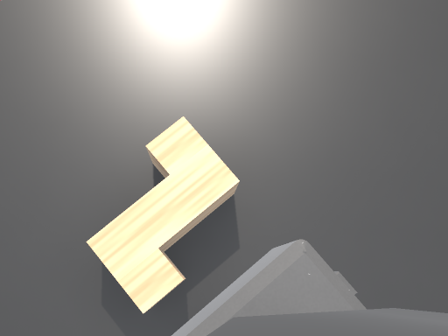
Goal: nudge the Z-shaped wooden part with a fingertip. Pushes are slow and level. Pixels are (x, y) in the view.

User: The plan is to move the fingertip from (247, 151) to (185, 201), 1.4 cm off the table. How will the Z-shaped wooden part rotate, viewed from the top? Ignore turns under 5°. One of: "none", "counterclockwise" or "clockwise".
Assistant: none
